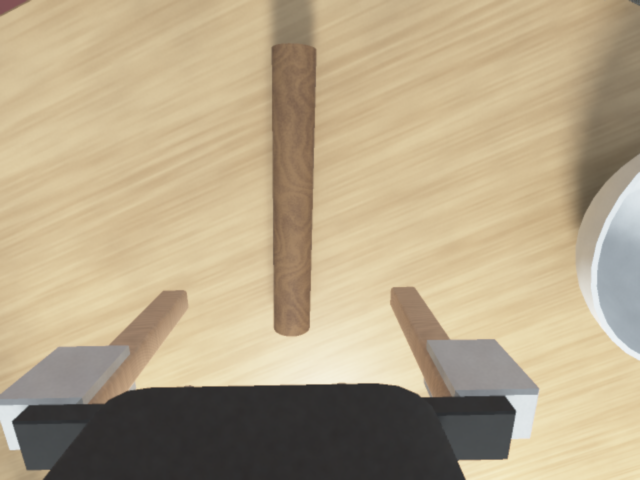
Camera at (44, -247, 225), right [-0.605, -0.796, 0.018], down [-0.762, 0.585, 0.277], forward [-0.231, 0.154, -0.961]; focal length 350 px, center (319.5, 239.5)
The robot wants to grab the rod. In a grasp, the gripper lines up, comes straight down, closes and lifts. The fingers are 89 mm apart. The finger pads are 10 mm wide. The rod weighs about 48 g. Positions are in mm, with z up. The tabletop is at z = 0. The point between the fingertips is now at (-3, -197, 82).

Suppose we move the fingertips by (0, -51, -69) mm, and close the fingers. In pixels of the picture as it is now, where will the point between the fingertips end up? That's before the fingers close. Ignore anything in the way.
(361, 201)

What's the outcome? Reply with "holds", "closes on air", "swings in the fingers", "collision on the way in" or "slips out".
collision on the way in

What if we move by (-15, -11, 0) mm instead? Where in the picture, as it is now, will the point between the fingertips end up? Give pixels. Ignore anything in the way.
(330, 307)
